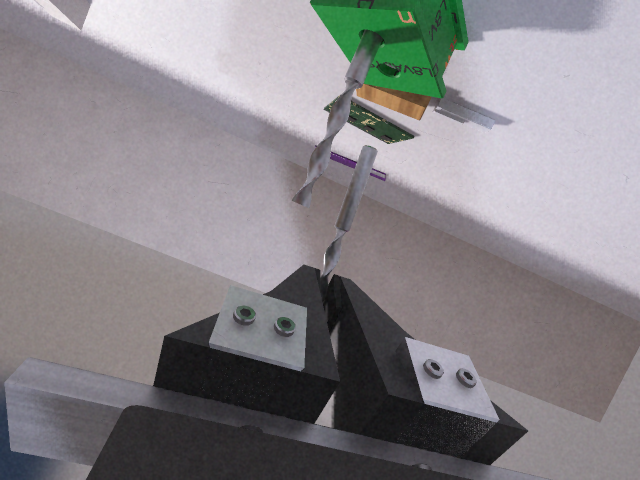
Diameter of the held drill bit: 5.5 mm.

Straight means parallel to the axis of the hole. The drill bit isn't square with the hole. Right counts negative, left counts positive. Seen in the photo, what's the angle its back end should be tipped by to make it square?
4°

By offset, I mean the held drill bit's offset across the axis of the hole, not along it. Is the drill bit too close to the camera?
No.

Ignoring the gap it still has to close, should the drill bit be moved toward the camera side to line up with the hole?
Yes

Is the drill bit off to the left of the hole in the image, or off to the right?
It's off to the right.
